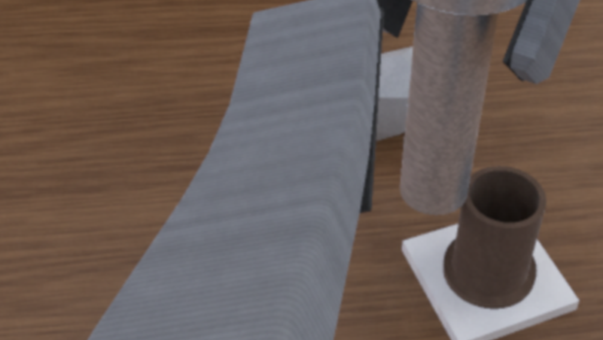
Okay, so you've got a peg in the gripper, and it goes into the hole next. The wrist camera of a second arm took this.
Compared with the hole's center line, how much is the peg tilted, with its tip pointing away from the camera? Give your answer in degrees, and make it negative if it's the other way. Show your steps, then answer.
Tip at (433, 194)
30 mm back along its center line: (447, 84)
If it were straight, that would be at (447, 85)
The difference has a component of 0.3 px away from the camera
At about 3.56 px/mm, that's 0.3 / 3.56 = 0.1 mm
Its top leans asin(0.1 / 30) = 0° that way
So: 0
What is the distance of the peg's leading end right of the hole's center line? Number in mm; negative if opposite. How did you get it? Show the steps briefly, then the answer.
Tip at (433, 194), hole at (504, 195)
Gap along the axis ≈ 0.2 mm
Pushed straight in, it lands at (433, 194)
Its miss has a component of 71.0 px left
Scale that way ≈ 4.81 px/mm
Offset = 71.0 / 4.81 = 14.8 mm
So: -14.8
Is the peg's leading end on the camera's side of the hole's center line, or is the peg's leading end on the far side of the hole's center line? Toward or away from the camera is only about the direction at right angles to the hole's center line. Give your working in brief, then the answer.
Tip at (433, 194), hole at (504, 195)
Gap along the axis ≈ 0.2 mm
Pushed straight in, it lands at (433, 194)
Its miss has a component of 11.1 px towards the camera
Scale that way ≈ 3.53 px/mm
Offset = 11.1 / 3.53 = 3.1 mm
So: camera's side
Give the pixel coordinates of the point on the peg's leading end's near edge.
(429, 213)
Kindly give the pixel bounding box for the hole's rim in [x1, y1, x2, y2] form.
[469, 170, 539, 222]
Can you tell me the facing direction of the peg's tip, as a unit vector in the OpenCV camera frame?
[-0.07, 0.70, 0.71]
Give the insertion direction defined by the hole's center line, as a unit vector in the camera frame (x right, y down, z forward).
[-0.06, 0.70, 0.71]
